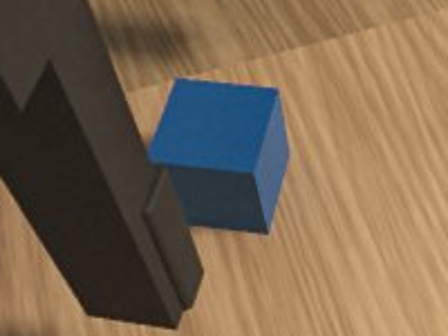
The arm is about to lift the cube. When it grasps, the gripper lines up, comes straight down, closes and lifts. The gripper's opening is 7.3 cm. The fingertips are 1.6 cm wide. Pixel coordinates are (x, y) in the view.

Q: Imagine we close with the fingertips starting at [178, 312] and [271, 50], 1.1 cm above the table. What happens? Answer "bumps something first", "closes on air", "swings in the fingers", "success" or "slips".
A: success
